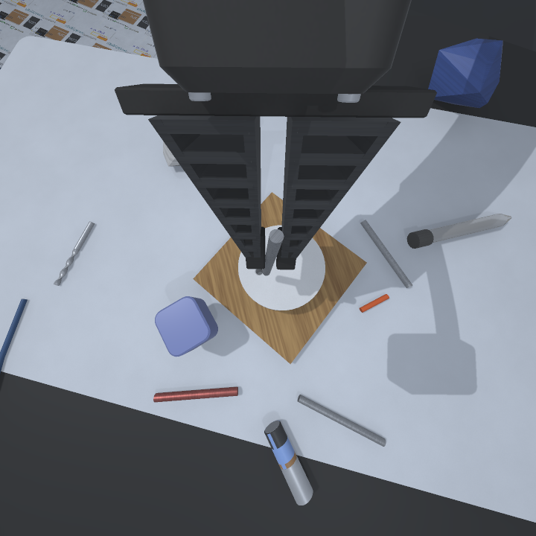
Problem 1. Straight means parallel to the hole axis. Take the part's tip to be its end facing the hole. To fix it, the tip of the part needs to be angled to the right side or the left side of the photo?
It needs to be angled to the right side.
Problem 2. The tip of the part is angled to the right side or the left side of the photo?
It is angled to the left side.
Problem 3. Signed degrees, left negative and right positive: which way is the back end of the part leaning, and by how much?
+4°
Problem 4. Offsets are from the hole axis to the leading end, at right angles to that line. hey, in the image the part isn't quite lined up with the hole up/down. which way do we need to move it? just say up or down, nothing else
up
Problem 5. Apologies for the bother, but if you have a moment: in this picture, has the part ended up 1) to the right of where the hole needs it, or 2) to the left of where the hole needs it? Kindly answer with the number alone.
1
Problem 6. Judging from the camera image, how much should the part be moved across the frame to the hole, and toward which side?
6 mm toward the left
